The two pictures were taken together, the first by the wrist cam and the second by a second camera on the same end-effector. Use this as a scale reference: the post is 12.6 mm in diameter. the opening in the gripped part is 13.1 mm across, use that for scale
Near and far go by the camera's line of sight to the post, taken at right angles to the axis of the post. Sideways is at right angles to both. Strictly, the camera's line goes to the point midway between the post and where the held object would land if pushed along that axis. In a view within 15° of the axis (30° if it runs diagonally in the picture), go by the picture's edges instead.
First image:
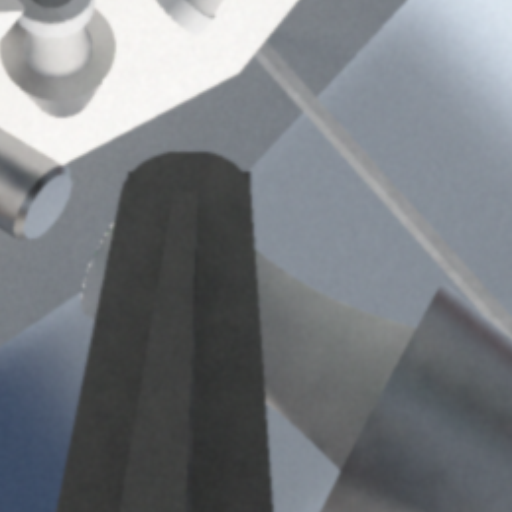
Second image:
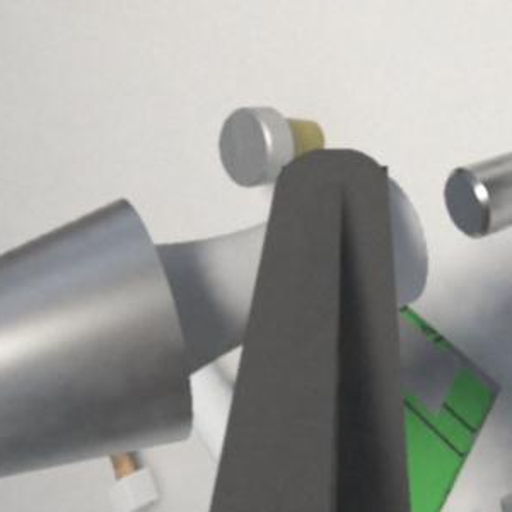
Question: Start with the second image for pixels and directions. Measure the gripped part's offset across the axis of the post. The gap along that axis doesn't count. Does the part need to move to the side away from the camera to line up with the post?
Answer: No
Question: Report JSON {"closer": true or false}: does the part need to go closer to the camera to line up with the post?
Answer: {"closer": true}
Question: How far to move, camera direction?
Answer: 1.6 mm toward the camera.
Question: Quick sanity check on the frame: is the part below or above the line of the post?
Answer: Below
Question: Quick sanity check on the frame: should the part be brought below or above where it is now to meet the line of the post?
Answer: Above
